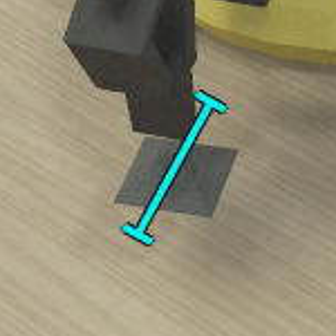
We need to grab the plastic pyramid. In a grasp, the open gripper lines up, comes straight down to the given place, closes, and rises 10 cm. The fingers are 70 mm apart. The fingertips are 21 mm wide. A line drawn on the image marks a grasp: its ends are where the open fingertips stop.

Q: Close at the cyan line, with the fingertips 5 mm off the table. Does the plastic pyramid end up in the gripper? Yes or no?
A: No
